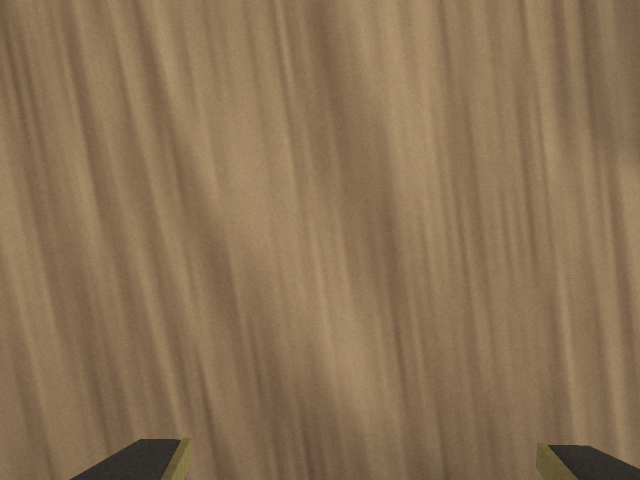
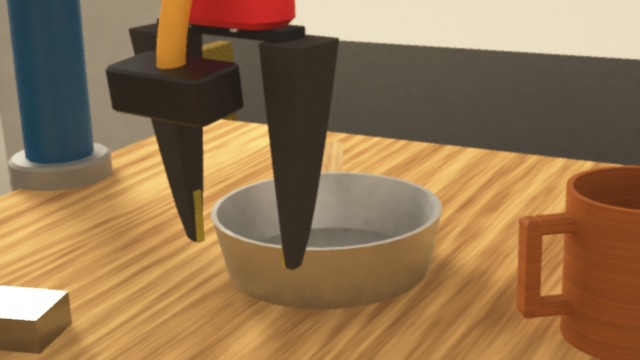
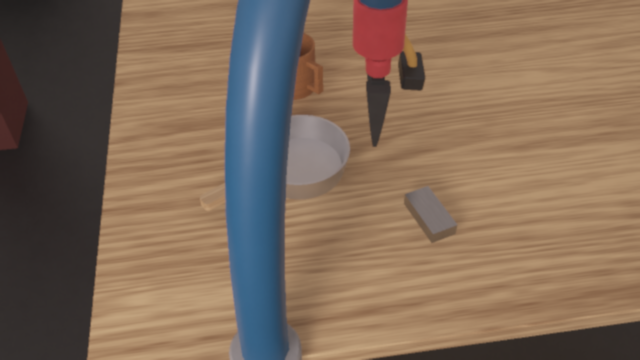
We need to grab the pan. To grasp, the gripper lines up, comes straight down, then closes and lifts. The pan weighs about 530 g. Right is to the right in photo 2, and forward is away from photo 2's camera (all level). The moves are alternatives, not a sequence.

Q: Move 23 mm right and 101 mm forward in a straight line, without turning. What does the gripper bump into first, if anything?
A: Nothing

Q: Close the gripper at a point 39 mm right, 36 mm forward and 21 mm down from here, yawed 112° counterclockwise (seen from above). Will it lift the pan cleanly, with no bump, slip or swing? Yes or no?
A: No
